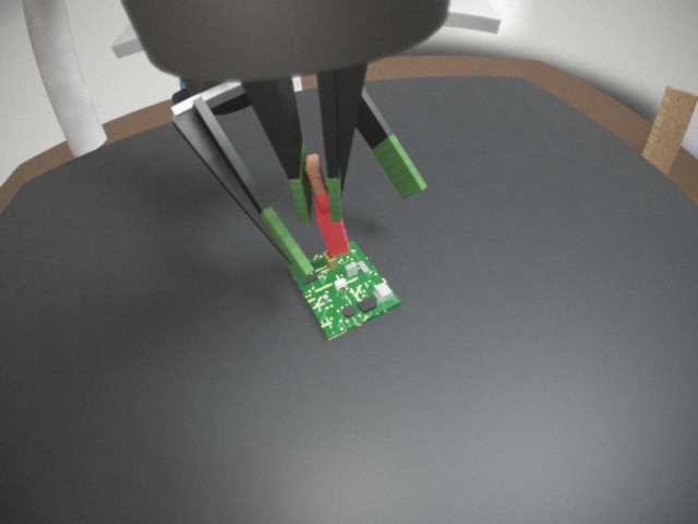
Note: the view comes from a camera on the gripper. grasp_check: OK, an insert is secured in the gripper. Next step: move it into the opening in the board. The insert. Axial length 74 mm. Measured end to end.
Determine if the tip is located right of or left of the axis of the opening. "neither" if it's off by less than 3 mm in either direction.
right
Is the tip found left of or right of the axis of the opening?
right
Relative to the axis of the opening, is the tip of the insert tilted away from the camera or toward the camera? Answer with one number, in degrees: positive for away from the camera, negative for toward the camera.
6
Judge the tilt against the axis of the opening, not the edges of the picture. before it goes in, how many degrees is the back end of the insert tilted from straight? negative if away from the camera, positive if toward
+6°
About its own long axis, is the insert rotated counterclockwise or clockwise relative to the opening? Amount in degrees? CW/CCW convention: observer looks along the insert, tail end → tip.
Can't tell exactly from this view: somewhere between 36° clockwise and 6° counterclockwise. A closer look or another angle would help.
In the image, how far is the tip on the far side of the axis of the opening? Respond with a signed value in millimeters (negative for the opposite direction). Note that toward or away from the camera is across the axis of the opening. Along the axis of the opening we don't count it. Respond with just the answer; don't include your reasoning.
-1.0
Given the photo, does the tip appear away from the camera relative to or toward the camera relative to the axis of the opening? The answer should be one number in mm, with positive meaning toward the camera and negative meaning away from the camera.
1.0
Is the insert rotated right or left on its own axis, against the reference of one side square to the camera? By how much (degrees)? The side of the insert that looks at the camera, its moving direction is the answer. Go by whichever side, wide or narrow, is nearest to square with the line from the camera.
Unclear from this view: somewhere between 22° left and 20° right. A closer look or another angle would help.
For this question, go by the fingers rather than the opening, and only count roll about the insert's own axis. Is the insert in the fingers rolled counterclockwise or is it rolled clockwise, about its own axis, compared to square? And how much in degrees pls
Unclear from this view: probably between 26° clockwise and 16° counterclockwise. A closer look or another angle would help.
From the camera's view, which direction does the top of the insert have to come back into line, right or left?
Right
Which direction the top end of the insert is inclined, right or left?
It is inclined to the left.
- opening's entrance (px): (329, 255)
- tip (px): (340, 254)
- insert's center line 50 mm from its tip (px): (322, 197)
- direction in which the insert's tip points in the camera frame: [0.17, 0.57, 0.80]
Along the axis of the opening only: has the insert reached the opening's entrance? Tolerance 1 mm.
yes
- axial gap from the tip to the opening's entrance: 0.5 mm
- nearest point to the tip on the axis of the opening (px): (329, 254)
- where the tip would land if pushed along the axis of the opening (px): (340, 254)
